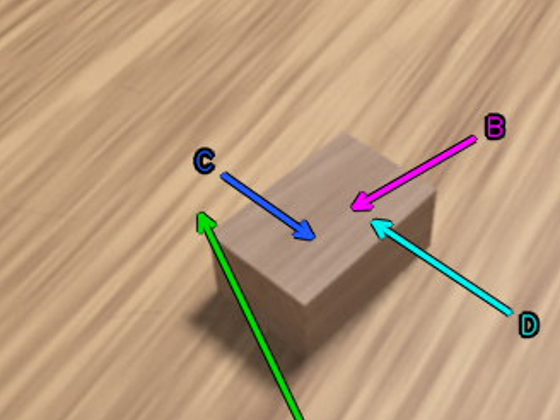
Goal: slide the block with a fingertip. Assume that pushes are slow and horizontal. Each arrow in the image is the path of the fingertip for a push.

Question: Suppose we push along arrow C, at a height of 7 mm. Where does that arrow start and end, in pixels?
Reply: From (224, 175) to (310, 236)

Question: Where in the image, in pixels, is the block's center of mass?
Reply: (325, 240)

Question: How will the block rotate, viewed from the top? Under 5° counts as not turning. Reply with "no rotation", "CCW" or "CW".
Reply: no rotation
